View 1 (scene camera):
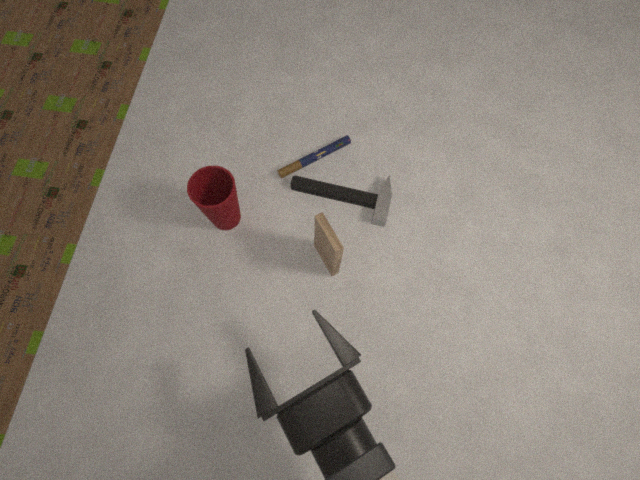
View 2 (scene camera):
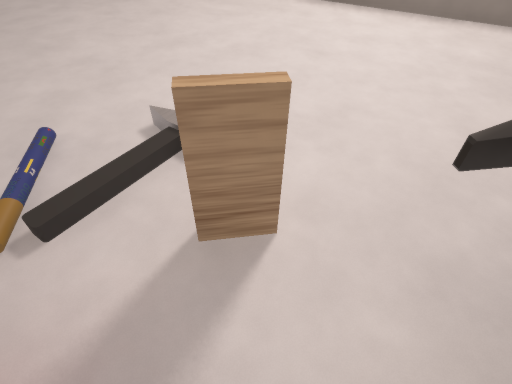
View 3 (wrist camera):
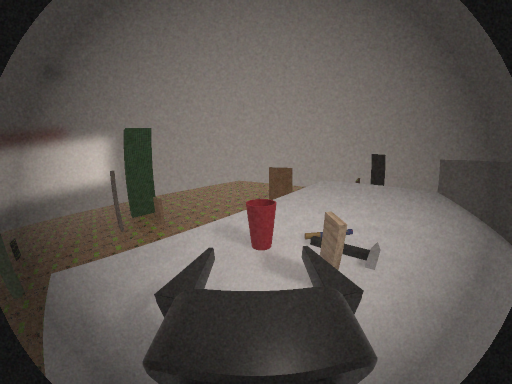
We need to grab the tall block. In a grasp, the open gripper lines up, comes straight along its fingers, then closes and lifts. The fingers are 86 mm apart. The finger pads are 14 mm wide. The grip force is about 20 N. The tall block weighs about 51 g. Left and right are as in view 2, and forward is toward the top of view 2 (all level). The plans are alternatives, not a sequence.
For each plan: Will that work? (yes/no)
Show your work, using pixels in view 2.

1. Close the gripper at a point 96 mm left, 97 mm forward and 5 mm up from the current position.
Open fingertips: (227, 47) and (251, 125)
Their height above the table: 120 mm
Way in: clear.
The fingers overlap it by 27 mm from their tips.
Width at the pads: 12 mm
Once gripped, the pads press on it head-on.
Weight: about 51 g
Center of mass: (235, 170)
The pads can hold that.
Answer: yes

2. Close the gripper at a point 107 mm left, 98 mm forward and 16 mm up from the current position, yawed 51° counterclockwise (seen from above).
Open fingertips: (144, 37) and (298, 74)
Their height above the table: 131 mm
Way in: clear.
Between the pads: nothing. They close 5 mm to the side of it.
Answer: no
